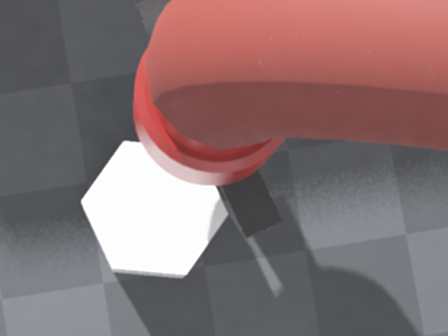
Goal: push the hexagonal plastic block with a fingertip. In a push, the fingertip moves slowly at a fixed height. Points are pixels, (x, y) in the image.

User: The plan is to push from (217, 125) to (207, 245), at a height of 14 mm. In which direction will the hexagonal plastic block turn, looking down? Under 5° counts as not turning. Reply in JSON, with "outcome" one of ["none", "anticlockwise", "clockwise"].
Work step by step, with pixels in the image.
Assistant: In the image, it goes mostly down.
The center of mass is at (153, 211).
The push's line passes right of the center of mass.
Pushing down, right of the center of mass, turns it clockwise.
Answer: {"outcome": "clockwise"}
